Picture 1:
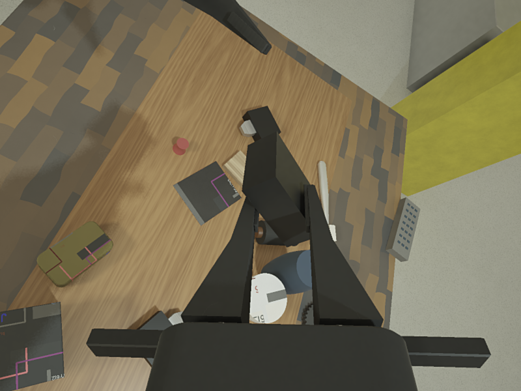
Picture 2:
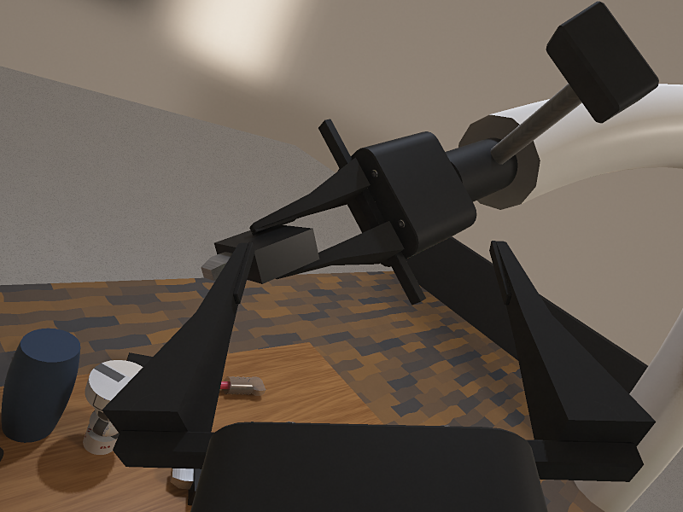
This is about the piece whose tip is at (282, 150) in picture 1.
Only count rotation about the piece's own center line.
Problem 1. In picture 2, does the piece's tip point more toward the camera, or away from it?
toward
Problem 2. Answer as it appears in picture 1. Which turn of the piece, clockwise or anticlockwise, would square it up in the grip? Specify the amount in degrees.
clockwise, 28°
